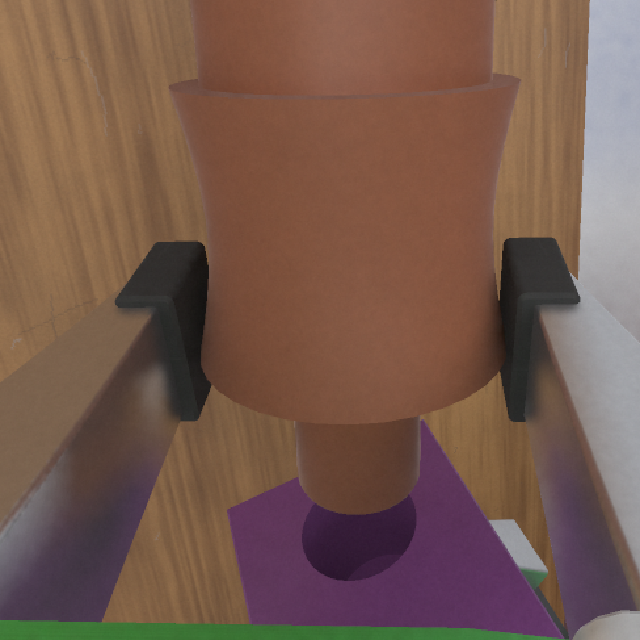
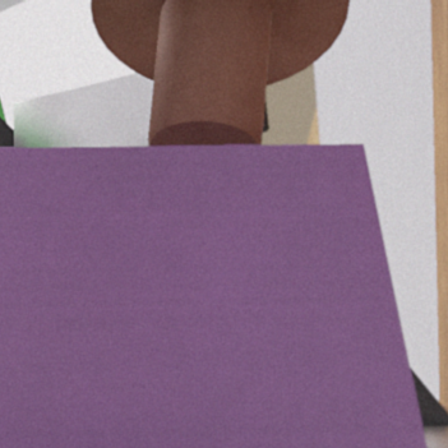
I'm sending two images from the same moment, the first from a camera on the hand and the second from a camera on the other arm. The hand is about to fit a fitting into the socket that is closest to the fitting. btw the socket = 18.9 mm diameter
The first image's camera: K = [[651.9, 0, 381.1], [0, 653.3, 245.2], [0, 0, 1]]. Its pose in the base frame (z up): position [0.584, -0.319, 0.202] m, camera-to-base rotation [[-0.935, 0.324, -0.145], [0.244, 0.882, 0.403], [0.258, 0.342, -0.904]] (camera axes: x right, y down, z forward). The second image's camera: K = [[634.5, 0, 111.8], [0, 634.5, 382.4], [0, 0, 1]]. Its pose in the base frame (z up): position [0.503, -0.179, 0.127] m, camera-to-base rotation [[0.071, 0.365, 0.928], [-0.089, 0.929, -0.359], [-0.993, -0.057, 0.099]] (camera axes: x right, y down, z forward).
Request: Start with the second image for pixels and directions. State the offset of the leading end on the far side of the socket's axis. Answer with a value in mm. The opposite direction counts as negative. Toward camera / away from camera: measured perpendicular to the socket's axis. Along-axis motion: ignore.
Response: -3.0

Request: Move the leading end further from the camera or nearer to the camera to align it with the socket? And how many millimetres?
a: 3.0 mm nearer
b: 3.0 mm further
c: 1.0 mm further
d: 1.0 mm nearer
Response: b

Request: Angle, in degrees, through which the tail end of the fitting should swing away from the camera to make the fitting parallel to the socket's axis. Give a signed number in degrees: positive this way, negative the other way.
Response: +13

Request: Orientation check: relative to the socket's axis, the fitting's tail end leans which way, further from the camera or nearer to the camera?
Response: Nearer

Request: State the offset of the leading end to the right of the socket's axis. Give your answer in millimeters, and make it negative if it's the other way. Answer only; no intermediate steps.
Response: -1.8

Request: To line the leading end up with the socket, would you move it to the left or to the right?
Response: Right

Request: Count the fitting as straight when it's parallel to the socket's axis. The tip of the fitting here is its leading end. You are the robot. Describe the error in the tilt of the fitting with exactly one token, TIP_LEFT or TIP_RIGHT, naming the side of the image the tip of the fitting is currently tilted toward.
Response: TIP_LEFT

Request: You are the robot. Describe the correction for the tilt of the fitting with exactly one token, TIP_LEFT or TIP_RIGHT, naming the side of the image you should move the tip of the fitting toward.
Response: TIP_RIGHT

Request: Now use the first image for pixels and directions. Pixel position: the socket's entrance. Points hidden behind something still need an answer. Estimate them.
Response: (358, 524)

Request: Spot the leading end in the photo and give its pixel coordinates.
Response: (359, 473)

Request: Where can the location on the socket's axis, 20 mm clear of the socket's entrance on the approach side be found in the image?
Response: (326, 437)

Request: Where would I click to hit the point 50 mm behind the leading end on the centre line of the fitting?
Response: (348, 136)

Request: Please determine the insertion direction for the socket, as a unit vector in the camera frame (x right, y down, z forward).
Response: [0.21, 0.84, 0.50]

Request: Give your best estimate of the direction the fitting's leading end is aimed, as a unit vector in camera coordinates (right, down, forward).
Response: [0.02, 0.95, 0.32]

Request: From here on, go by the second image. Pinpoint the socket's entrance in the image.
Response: (222, 228)

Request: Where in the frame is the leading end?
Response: (203, 149)

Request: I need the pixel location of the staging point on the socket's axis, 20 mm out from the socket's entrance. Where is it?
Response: (212, 127)

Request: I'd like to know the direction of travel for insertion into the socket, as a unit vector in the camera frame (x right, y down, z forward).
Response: [0.02, 0.93, -0.37]

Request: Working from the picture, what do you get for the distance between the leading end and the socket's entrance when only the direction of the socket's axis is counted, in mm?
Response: 13.0 mm

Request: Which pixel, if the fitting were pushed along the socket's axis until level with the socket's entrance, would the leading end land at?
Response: (209, 218)

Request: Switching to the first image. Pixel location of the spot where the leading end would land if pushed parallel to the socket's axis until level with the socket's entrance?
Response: (378, 528)
